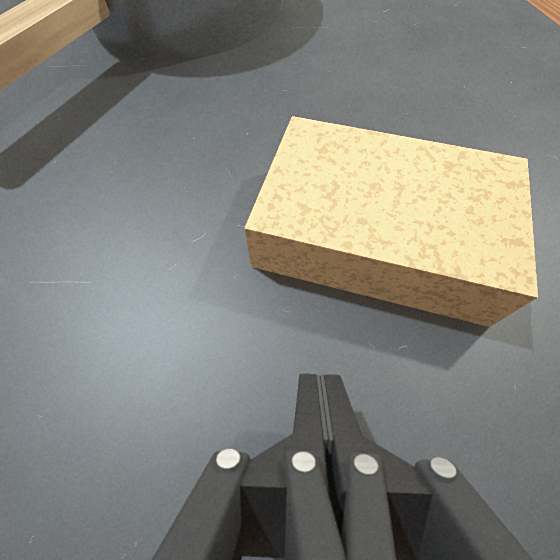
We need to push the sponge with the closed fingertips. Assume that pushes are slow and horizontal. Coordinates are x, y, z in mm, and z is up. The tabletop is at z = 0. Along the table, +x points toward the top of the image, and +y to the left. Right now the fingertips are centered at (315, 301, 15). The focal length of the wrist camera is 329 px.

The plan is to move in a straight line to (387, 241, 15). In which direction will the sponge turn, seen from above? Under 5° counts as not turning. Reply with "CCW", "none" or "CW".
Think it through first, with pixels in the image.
The push goes from (318, 402) to (455, 215).
In the image, it goes mostly up.
The center of mass is at (384, 214).
The push's line passes right of the center of mass.
Pushing up, right of the center of mass, turns it counterclockwise.
Answer: CCW

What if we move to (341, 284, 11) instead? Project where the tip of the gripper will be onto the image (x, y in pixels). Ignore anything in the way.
(360, 327)

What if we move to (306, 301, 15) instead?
(319, 434)
